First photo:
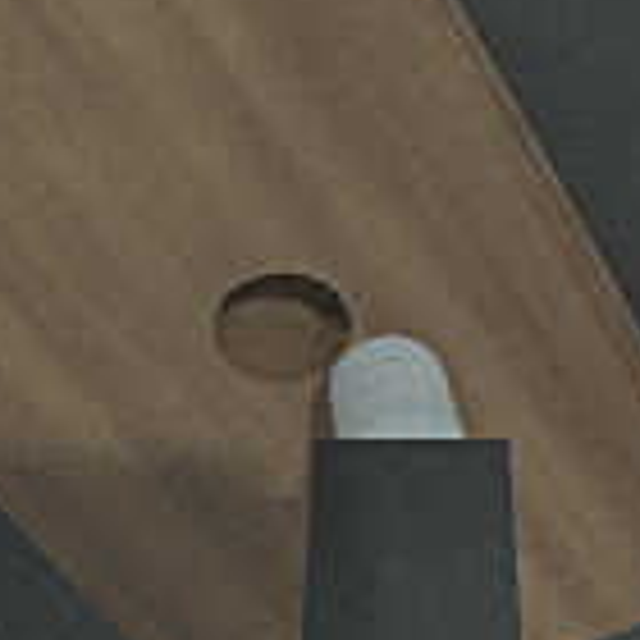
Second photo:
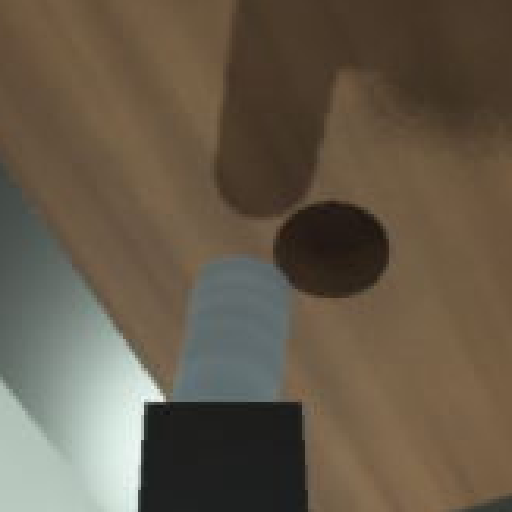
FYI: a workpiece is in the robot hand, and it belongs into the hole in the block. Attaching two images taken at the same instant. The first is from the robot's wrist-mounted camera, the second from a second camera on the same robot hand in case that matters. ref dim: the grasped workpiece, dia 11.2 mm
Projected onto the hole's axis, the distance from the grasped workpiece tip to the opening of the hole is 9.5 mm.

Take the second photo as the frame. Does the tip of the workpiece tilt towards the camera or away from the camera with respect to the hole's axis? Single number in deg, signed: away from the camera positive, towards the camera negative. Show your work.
If it were straight, the workpiece would be seen about 37° from end-on
It's seen about 46° from end-on
Its rear end leans 46 - 37 = 9° away from the camera, so its tip points towards the camera
=> -9
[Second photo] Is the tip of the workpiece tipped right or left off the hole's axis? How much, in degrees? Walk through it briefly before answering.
Tip at (243, 292)
10 mm back along its center line: (231, 359)
If it were straight, that would be at (236, 348)
The difference has a component of 4.6 px left
At about 9.27 px/mm, that's 4.6 / 9.27 = 0.5 mm
Its rear end leans asin(0.5 / 10) = 3° that way, so its tip points right
=> 3° right
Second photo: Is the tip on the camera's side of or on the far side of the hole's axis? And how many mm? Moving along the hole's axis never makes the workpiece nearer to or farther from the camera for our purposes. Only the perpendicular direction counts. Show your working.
The second photo: tip at (243, 292), hole at (331, 251)
The first photo: tip at (387, 388), hole at (282, 329)
Let g be the gap along the axis, d the offset away from the second photo's camera, and s the offset to the right in the second photo
s ≈ -9.8 mm
In the second photo it looks 4.7 mm out along the axis: 0.57 g + 0.82 d + 0.04 s = 4.7
In the first photo it looks 6.0 mm out along the axis: 0.6 g - 0.8 d = 6.0
Solving: g = 9.5 mm, d = -0.4 mm
=> 0.4 mm to the camera's side
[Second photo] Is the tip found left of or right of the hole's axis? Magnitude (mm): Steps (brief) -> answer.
Tip at (243, 292), hole at (331, 251)
Gap along the axis ≈ 9.5 mm
Pushed straight in, it lands at (248, 244)
Its miss has a component of 83.3 px left
Scale that way ≈ 8.51 px/mm
Offset = 83.3 / 8.51 = 9.8 mm
=> 9.8 mm left
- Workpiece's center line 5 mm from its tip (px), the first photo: (394, 414)
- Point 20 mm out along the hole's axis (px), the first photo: (287, 463)
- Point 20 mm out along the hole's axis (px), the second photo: (327, 359)
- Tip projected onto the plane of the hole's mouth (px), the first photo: (381, 328)
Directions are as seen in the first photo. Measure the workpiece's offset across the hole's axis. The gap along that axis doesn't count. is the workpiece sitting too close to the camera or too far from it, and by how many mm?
too far from the camera, 0.8 mm
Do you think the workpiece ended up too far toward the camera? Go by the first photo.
No
